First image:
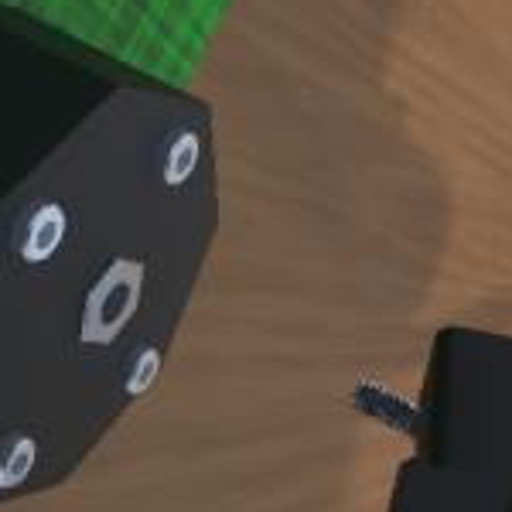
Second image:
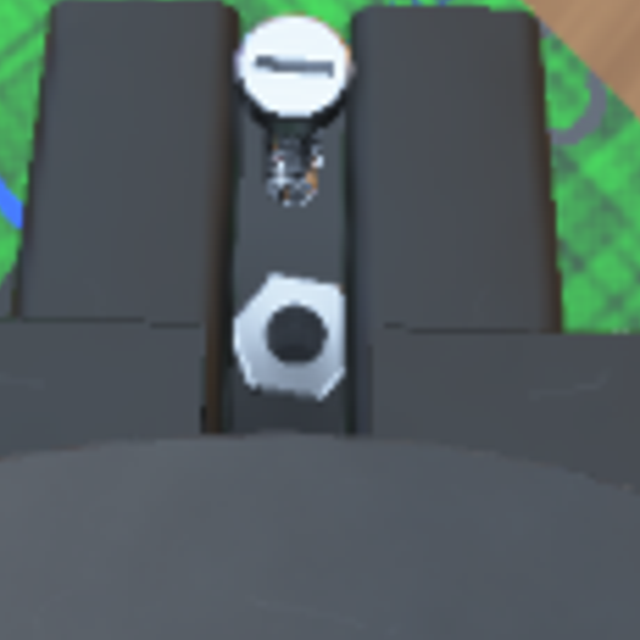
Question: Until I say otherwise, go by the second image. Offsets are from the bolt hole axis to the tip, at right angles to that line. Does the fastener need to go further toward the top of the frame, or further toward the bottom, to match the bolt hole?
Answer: Further toward the bottom
